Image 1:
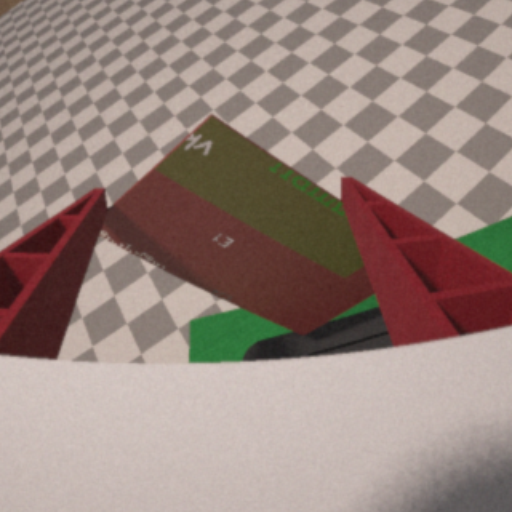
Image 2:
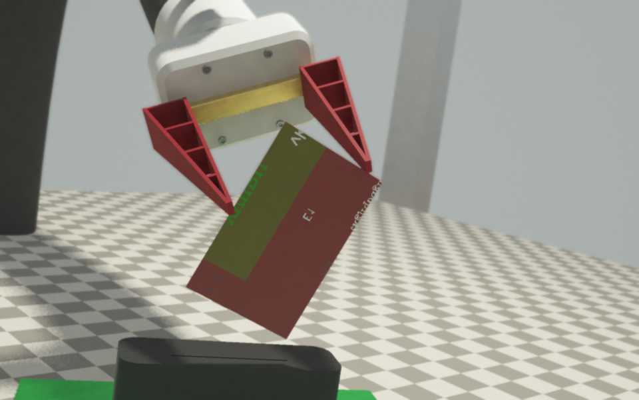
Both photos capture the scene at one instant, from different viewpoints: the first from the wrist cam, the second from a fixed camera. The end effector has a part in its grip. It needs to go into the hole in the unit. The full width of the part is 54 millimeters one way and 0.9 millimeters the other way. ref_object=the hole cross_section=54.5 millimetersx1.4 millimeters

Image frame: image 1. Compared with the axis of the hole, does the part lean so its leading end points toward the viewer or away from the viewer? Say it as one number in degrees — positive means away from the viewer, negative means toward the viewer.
-9
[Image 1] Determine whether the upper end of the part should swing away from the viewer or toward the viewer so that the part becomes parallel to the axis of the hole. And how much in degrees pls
9° toward
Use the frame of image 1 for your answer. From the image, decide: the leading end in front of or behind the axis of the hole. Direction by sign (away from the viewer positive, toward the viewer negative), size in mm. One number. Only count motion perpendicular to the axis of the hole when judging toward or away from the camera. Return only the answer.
+2.7
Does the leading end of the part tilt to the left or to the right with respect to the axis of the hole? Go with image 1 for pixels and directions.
right
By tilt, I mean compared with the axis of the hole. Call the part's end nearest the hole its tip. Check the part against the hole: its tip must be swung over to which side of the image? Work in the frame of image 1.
Left
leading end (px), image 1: (363, 299)
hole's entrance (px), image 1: (381, 334)
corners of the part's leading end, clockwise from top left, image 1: (306, 332), (426, 258), (426, 261), (306, 334)
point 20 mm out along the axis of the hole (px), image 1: (366, 310)
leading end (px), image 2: (237, 313)
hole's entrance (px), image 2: (230, 358)
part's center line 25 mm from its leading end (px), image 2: (265, 267)
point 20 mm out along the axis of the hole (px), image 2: (235, 316)
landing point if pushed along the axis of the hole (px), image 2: (231, 360)
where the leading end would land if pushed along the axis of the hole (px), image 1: (380, 327)
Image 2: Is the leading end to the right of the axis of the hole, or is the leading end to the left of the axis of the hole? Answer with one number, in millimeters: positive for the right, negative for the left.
+0.5
